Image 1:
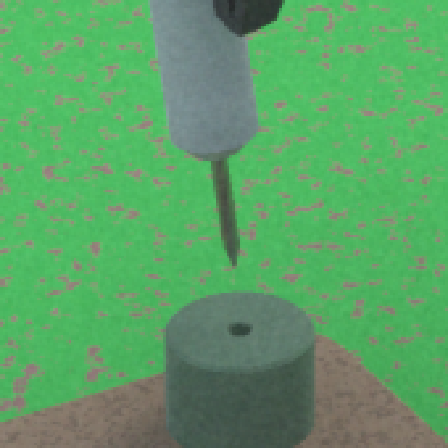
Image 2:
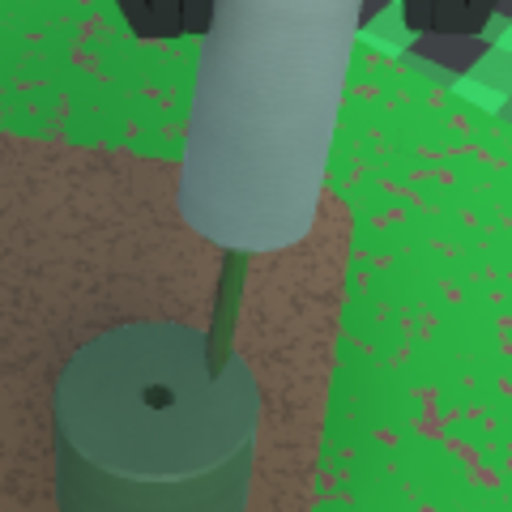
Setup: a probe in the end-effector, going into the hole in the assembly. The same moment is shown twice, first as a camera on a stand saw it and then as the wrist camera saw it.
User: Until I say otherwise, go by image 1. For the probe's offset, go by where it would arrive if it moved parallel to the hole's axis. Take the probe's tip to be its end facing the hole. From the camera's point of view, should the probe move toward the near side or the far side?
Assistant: Toward the near side.

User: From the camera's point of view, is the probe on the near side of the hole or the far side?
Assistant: The far side.

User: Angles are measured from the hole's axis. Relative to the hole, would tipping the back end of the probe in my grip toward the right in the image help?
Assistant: Yes
